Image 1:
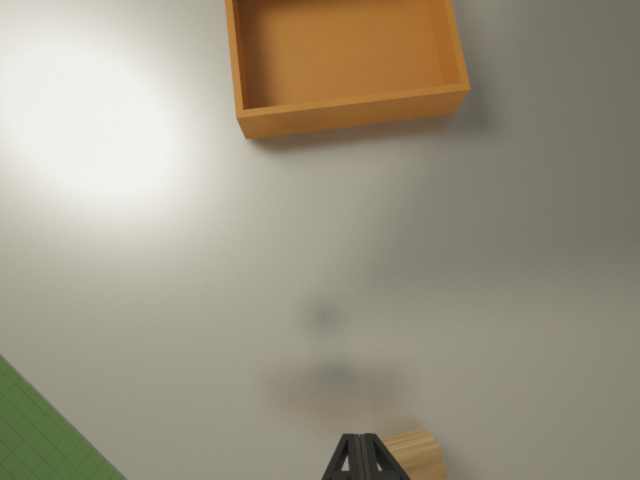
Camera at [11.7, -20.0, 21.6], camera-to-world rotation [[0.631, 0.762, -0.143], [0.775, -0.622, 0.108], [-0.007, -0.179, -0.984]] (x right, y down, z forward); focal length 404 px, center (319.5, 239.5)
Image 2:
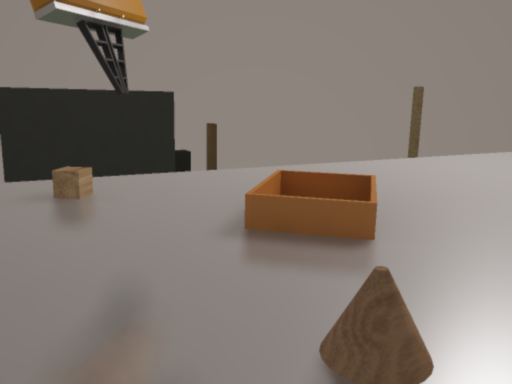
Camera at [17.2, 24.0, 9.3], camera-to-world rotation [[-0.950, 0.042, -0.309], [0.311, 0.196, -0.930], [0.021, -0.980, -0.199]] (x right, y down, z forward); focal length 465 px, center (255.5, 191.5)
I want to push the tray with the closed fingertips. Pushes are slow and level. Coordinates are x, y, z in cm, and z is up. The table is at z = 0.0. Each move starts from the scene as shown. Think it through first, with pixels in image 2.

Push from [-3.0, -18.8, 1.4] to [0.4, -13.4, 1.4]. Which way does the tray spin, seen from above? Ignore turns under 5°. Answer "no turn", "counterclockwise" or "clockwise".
Center of mass: [317, 204]
Path: [311, 176] to [302, 188]
Looking along the push, its line passes 1.7 cm right of the center of mass.
Pushing on the right turns it counterclockwise.
Answer: counterclockwise

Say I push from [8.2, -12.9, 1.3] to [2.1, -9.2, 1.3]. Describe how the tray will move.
Center of mass: [317, 204]
Path: [218, 194] to [303, 200]
Looking along the push, its line passes 1.2 cm right of the center of mass.
Pushing on the right turns it counterclockwise.
Answer: It slides, and turns counterclockwise by about 10° (seen from above).

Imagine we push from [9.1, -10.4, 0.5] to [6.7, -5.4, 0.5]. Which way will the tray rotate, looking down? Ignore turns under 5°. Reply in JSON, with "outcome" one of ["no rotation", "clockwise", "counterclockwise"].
Center of mass: [317, 204]
Path: [215, 212] to [265, 226]
Looking along the push, its line passes 7.2 cm right of the center of mass.
Pushing on the right turns it counterclockwise.
Answer: {"outcome": "counterclockwise"}

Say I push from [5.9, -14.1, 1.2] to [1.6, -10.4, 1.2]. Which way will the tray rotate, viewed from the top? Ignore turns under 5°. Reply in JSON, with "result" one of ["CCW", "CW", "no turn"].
Center of mass: [317, 204]
Path: [241, 191] to [304, 198]
The line of the push goes through the center of mass.
That leaves almost no lever to turn it.
Answer: {"result": "no turn"}

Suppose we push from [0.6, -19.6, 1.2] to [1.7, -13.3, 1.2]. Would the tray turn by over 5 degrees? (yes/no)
Center of mass: [317, 204]
Path: [276, 179] to [288, 192]
Looking along the push, its line passes 1.7 cm right of the center of mass.
Pushing on the right turns it counterclockwise.
Answer: yes
